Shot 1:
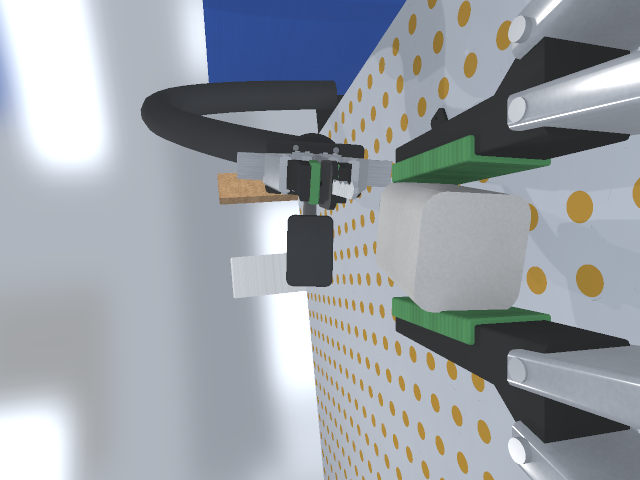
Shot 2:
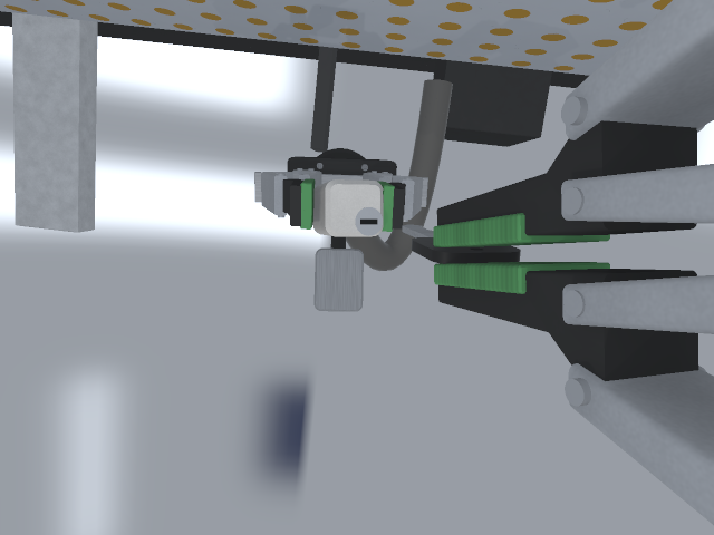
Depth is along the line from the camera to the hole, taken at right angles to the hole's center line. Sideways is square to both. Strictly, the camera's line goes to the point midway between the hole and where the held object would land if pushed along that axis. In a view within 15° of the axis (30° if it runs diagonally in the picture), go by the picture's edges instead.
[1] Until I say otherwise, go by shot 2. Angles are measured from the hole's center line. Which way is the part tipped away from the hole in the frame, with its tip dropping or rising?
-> rising
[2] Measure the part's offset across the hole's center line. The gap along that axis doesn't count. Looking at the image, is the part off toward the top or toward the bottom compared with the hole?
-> It's off toward the bottom of the image.
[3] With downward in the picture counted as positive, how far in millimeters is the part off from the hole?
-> +2.2 mm
